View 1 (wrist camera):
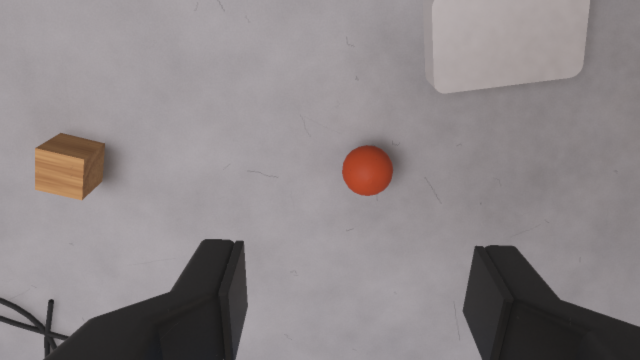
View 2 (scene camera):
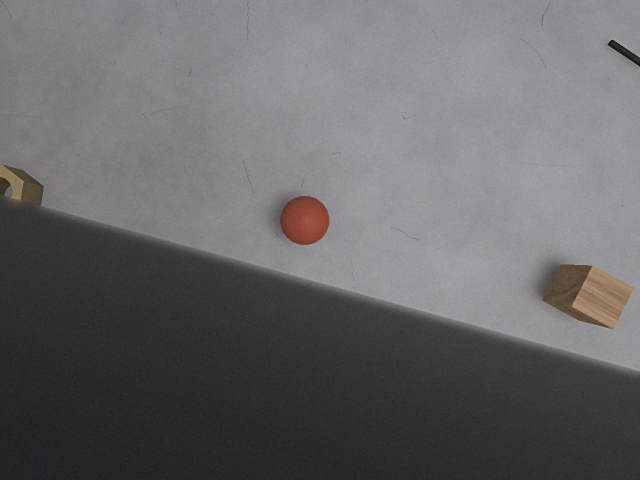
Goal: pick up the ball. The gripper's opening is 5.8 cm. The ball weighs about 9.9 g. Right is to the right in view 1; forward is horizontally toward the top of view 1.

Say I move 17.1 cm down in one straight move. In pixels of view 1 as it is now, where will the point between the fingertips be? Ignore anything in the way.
(339, 104)

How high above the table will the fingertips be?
0.7 cm

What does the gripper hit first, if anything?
Nothing

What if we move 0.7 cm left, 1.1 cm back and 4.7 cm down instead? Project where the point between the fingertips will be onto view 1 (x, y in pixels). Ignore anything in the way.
(328, 223)

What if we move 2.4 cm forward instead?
(360, 193)

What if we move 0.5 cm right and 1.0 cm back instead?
(373, 307)

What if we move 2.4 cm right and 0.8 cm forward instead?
(450, 252)

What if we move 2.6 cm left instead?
(258, 274)

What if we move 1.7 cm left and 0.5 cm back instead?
(291, 292)

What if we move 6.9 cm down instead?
(346, 171)
